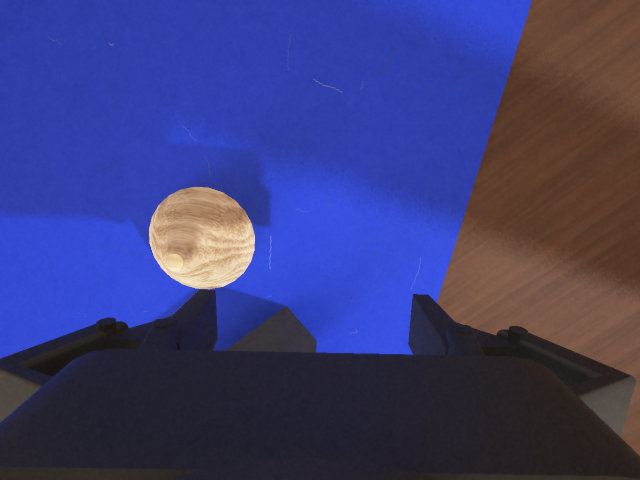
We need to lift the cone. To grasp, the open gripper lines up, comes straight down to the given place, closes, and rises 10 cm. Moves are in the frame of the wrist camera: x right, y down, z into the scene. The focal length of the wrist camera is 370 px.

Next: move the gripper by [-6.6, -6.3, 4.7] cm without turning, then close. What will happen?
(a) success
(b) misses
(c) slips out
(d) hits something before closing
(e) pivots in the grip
b

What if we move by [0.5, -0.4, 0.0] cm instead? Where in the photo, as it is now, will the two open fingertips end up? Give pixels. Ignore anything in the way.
[229, 304] and [423, 308]

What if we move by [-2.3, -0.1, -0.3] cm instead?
[148, 315] and [346, 319]
